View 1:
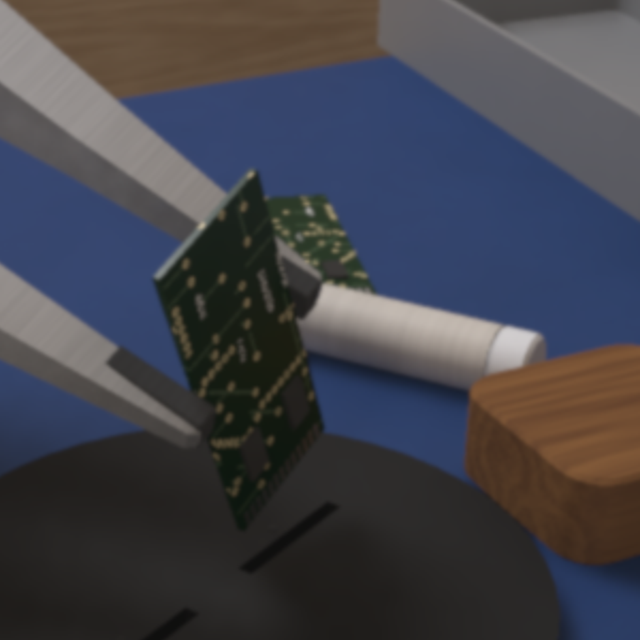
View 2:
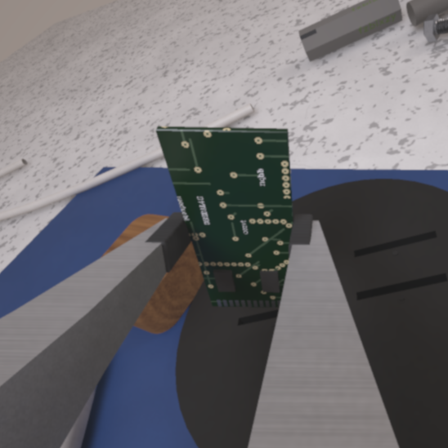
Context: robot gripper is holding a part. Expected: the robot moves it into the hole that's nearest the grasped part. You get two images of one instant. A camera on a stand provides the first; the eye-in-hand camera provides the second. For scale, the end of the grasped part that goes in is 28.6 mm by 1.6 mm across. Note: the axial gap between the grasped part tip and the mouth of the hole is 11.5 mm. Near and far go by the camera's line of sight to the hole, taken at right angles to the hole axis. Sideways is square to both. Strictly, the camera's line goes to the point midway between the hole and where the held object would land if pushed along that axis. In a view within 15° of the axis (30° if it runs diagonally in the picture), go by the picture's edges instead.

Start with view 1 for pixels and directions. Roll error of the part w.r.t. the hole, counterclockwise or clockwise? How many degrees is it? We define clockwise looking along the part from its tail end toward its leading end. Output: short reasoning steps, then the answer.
Across its leading end, its midline runs from [240, 531] to [322, 427]
Matched to the hole, that would run from [240, 531] to [322, 427]
So it's rolled about 0°
Final answer: 0°

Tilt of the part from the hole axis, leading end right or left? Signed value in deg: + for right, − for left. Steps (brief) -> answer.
Leading end at [282, 478]
50 mm back along its center line: [227, 295]
If it were straight, that would be at [287, 239]
The difference has a component of 57.3 px left
At about 5.69 px/mm, that's 57.3 / 5.69 = 10.1 mm
Its tail end leans asin(10.1 / 50) = 12° that way, so its leading end points right
Final answer: 12

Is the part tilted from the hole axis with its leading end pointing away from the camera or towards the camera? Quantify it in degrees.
Away, 19°

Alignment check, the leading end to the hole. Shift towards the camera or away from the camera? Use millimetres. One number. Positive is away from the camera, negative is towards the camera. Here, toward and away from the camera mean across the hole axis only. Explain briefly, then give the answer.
View 1: leading end at [282, 478], hole at [290, 536]
View 2: leading end at [255, 305], hole at [274, 314]
Let g be the gap along the axis, d the offset away from view 1's camera, and s the offset to the right in view 1
s ≈ -1.9 mm
In view 1 it looks 11.2 mm out along the axis: 0.84 g + 0.55 d = 11.2
In view 2 it looks -3.0 mm across the axis (right is positive): -1.0 d + 0.04 s = -3.0
Solving: g = 11.4 mm, d = 2.9 mm
Final answer: -2.9

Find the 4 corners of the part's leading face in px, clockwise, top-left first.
[318, 426], [325, 429], [244, 532], [237, 529]

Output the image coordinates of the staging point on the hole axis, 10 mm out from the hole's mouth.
[291, 493]

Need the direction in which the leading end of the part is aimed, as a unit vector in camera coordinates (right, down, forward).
[0.18, 0.62, 0.76]

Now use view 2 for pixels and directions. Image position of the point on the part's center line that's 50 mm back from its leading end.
[233, 189]

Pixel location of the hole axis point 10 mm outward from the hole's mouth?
[261, 299]

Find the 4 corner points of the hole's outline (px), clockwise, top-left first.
[238, 318], [313, 301], [313, 309], [237, 325]

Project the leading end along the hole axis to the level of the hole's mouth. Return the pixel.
[270, 322]

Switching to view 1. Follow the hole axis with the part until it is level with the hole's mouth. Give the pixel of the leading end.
[281, 528]
